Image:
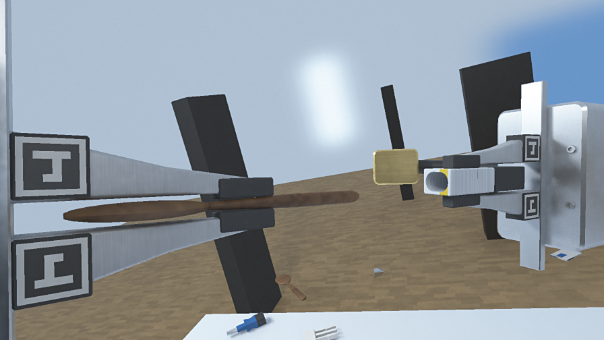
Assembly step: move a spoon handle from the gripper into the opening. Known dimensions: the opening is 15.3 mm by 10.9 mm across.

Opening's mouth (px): (436, 181)
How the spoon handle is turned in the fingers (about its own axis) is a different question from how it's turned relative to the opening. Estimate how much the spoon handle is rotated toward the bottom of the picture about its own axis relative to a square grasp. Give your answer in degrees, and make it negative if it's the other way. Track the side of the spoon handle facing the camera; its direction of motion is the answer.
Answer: 0.0
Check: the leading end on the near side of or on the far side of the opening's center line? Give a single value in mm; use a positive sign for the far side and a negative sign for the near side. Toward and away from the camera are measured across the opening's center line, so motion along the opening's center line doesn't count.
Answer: 0
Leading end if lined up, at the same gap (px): (353, 186)
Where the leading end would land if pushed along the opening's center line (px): (437, 189)
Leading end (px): (354, 196)
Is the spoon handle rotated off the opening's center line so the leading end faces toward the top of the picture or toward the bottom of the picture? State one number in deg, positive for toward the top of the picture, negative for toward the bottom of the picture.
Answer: -0.4
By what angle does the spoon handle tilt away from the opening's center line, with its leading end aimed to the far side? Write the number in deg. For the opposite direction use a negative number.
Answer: 9.2
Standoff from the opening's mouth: 55 mm
